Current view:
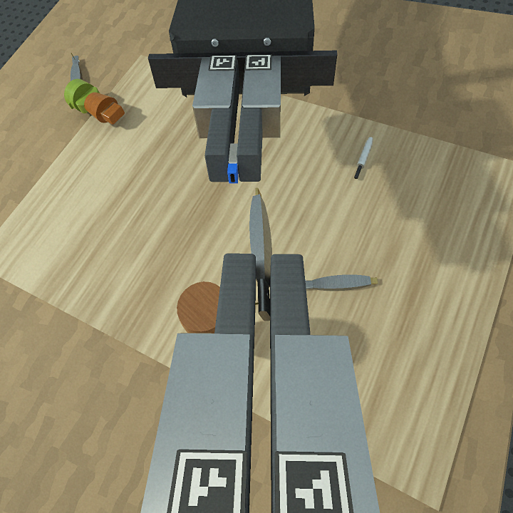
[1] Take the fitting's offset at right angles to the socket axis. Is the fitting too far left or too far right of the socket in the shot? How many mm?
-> Right, 13.4 mm
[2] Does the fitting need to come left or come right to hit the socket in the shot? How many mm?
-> Left, 13.4 mm
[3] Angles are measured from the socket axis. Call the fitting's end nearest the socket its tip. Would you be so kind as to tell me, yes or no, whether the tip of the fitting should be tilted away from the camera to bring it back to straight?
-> No
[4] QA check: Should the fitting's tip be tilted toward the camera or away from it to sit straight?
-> The tip should be tilted 4° toward the camera.
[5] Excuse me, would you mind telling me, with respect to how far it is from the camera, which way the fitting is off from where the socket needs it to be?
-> Too near the camera
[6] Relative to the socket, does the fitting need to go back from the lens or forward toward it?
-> Back from the lens, 20.8 mm.
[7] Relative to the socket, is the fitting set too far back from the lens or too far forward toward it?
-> Too far forward toward the lens, 20.8 mm.
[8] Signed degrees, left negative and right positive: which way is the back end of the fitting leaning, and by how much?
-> +4°
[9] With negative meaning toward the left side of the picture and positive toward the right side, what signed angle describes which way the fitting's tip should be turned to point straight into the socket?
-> +4°
